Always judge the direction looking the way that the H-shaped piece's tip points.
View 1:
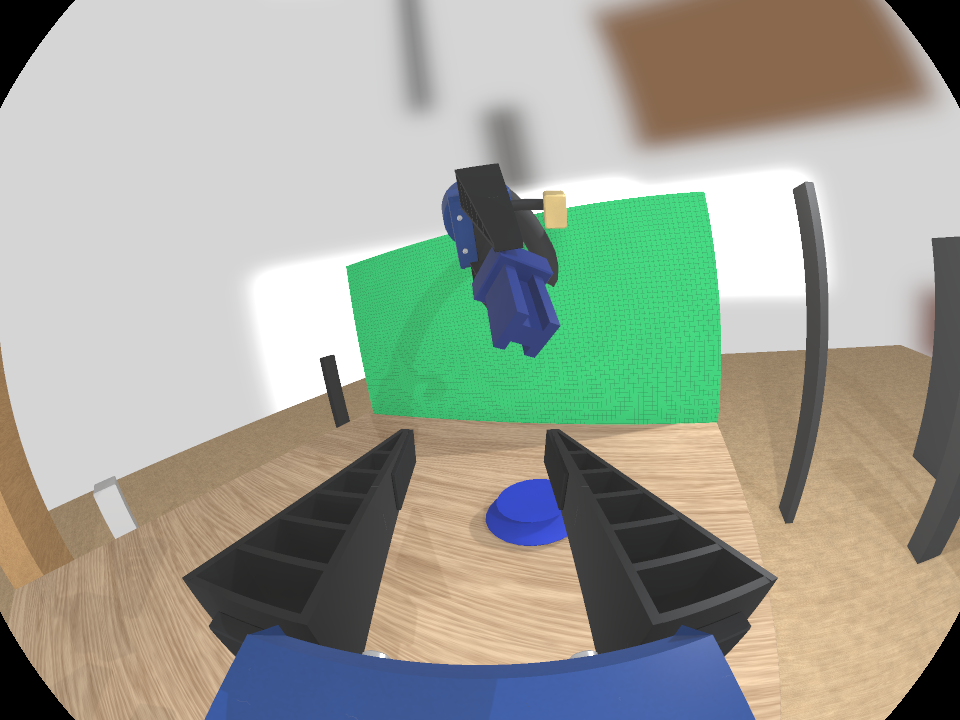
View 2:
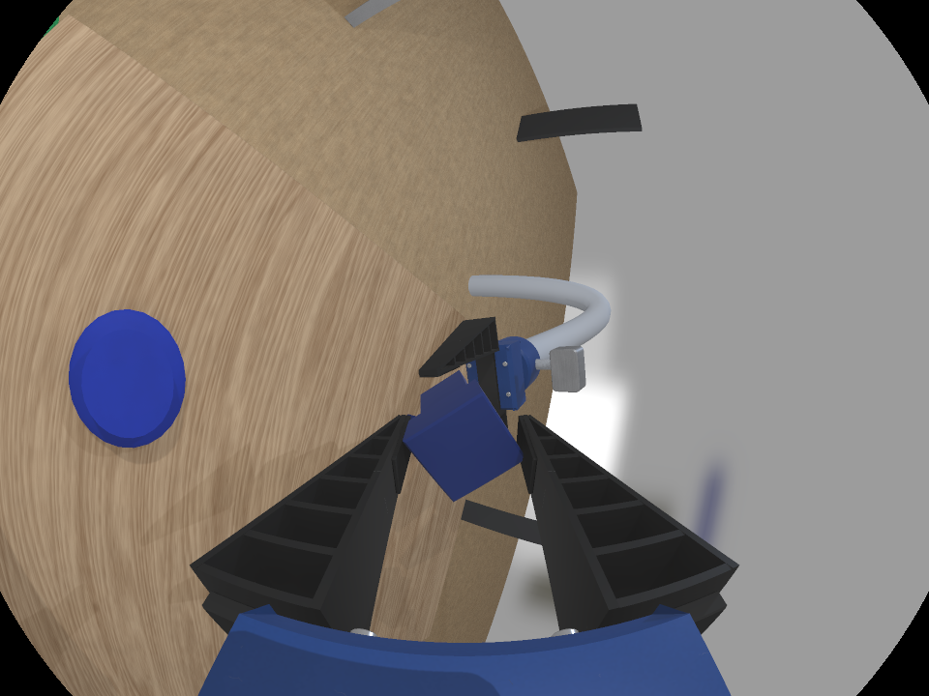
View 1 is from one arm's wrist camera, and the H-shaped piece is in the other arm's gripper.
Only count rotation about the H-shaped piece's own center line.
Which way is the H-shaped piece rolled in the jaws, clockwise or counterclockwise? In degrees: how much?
32 deg counterclockwise
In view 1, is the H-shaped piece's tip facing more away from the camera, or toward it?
toward
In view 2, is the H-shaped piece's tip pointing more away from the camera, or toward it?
away
